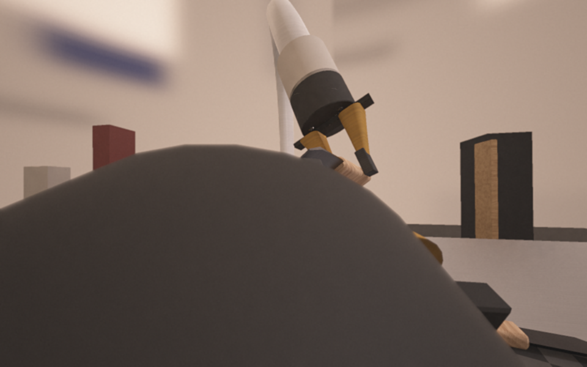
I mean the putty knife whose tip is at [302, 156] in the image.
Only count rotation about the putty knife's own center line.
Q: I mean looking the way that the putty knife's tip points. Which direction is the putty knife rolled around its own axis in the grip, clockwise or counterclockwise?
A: clockwise
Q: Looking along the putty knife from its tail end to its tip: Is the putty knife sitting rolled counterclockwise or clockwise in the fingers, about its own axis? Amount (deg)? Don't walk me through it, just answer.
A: clockwise, 13°
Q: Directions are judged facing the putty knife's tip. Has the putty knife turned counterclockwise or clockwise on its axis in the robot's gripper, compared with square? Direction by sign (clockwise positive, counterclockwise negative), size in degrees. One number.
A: -13
